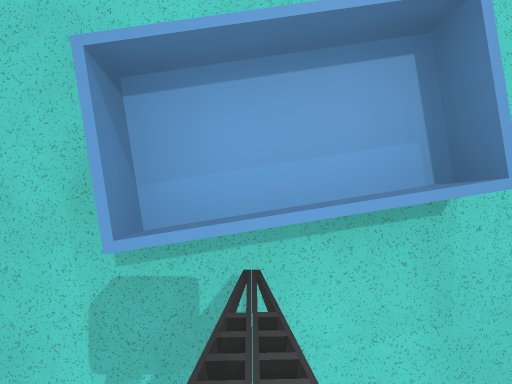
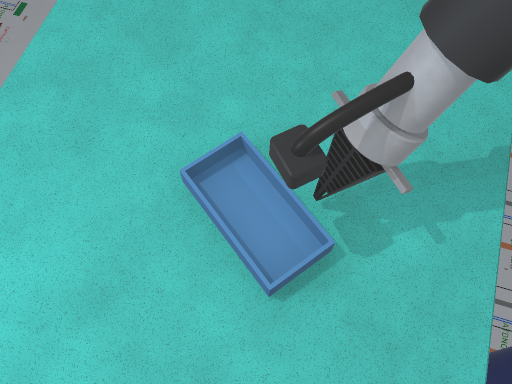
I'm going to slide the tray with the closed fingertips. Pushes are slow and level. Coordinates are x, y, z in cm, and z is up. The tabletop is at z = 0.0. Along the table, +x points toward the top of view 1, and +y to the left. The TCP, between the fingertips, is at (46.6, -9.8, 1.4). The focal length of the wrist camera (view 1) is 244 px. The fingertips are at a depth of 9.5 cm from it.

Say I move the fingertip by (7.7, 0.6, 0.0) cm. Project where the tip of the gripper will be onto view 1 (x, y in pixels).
(236, 77)

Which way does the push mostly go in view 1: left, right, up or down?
up

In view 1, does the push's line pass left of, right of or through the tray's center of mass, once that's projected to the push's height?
Left of it

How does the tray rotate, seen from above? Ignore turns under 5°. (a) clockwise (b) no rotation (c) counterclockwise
a

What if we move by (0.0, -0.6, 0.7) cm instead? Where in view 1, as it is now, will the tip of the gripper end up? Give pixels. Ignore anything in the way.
(267, 280)

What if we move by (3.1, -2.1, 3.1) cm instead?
(330, 195)
